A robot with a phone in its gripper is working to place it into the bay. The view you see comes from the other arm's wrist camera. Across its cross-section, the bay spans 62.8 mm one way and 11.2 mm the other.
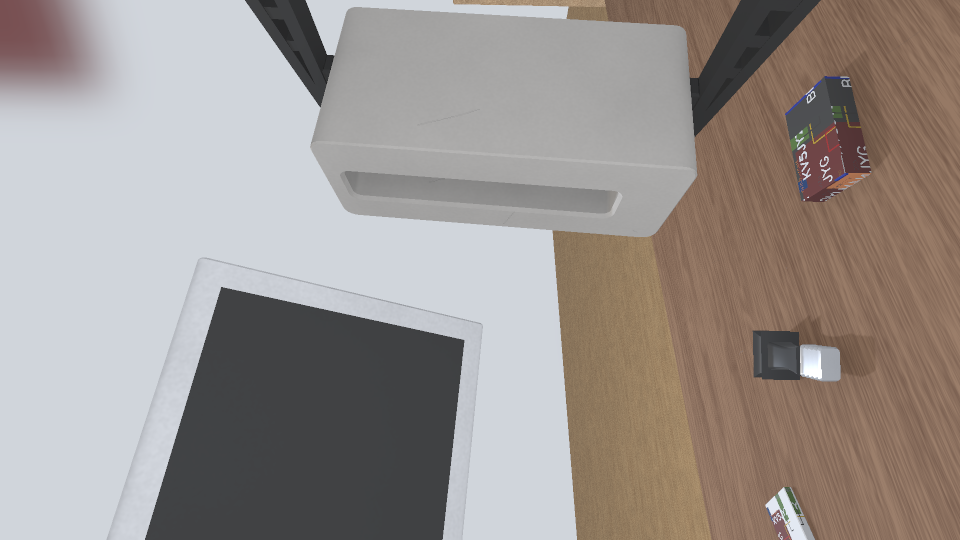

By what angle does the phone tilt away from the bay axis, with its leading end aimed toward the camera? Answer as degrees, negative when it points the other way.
1
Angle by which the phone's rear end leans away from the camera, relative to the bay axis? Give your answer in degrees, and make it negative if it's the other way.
1
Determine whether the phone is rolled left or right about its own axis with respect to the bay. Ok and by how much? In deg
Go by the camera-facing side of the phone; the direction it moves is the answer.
right, 30 degrees
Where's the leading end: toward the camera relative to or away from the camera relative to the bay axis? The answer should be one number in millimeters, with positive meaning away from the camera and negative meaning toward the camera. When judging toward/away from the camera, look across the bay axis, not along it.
7
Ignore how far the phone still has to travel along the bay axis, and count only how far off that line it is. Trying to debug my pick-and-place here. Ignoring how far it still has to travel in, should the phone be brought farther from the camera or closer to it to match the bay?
Closer
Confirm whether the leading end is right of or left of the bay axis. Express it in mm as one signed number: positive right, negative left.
-24
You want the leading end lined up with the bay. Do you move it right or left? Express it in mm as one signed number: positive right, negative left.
24
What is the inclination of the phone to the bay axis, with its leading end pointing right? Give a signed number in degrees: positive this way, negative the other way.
0
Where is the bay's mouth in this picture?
(479, 195)
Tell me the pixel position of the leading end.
(353, 298)
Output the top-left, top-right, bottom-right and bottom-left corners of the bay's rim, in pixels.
(341, 172), (620, 193), (608, 217), (354, 197)
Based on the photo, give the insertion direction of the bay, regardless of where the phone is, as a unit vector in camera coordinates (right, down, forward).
[0.10, -0.92, 0.37]
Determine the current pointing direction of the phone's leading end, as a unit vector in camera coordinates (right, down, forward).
[0.10, -0.93, 0.36]
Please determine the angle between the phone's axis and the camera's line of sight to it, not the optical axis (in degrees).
75 degrees
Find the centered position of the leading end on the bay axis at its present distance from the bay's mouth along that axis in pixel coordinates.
(467, 305)
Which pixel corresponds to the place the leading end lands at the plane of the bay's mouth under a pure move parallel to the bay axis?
(375, 192)
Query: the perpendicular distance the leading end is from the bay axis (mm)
26 mm
